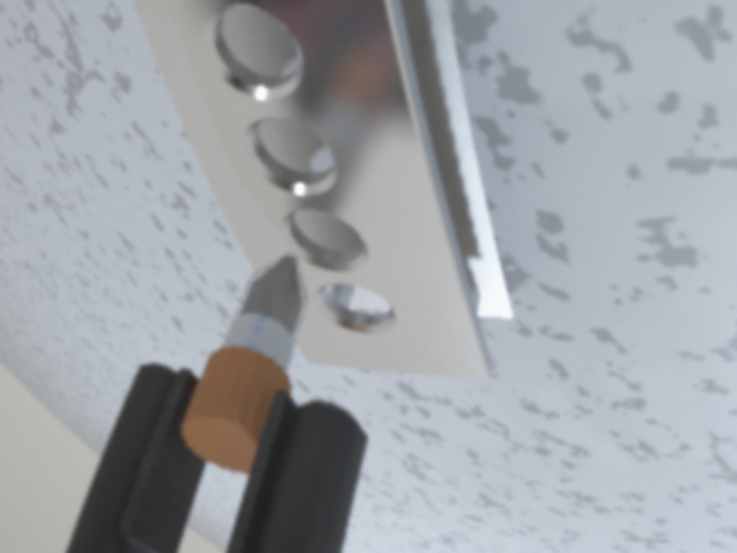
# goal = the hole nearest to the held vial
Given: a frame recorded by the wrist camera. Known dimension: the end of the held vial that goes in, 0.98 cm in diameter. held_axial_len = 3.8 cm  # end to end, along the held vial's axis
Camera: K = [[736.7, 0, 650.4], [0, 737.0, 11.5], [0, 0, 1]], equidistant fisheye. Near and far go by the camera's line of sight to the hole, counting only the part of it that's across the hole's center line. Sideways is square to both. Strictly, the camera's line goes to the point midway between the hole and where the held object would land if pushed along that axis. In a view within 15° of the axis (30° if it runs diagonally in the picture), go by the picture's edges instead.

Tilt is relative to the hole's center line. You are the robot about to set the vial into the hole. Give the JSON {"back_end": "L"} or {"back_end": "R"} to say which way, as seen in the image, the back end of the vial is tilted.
{"back_end": "R"}

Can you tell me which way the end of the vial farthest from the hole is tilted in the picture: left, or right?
Right

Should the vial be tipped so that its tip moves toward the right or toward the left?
Its tip should move toward the right.

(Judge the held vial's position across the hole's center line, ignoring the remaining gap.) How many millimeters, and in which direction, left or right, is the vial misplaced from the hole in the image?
4.1 mm, left

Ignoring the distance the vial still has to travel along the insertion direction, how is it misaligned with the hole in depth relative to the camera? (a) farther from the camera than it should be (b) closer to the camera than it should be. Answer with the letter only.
a

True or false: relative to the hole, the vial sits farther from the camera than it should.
True

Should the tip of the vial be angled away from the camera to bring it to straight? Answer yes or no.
no

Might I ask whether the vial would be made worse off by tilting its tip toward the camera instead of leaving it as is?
No
